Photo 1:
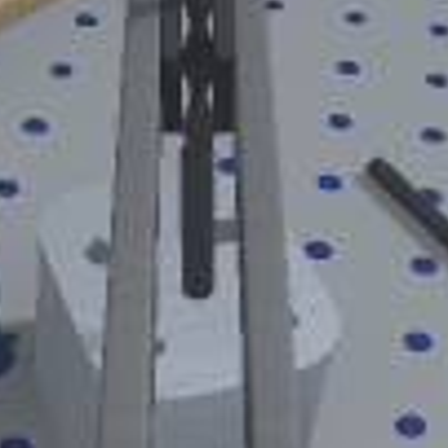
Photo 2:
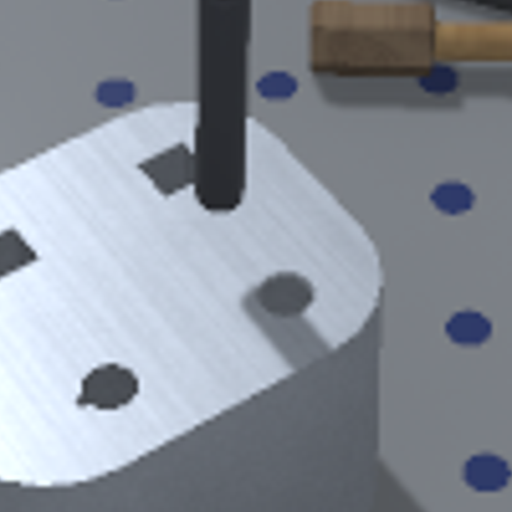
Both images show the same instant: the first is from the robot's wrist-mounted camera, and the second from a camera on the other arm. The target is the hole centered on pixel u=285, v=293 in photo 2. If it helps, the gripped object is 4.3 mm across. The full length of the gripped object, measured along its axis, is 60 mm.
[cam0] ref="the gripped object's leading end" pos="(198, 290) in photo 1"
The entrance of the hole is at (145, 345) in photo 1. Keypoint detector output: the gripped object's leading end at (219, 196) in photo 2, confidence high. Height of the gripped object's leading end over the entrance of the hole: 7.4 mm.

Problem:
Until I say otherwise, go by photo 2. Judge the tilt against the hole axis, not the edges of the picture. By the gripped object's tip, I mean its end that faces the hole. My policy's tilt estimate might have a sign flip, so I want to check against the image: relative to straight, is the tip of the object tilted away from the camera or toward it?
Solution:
The tip is tilted away from the camera.
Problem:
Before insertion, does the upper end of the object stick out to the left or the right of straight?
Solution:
right
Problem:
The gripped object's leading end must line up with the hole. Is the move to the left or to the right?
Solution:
Right
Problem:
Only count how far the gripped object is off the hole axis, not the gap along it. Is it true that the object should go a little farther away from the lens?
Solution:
No
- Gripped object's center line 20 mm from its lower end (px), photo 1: (197, 189)
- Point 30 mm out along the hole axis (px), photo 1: (163, 190)
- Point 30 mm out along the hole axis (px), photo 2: (278, 44)
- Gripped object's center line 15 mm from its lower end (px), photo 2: (222, 83)
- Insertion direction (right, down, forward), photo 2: [0.01, 0.62, 0.78]
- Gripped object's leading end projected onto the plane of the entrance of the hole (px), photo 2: (223, 252)
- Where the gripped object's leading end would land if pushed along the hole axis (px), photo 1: (193, 324)
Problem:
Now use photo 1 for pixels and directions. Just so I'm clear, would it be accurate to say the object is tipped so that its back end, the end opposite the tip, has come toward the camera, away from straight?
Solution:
Yes
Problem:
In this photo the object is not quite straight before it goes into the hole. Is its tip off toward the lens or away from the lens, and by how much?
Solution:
Away from the lens, 2°
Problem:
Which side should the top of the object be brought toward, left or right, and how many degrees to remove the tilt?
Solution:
Right, 5°
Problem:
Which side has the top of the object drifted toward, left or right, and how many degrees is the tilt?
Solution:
Left, 5°
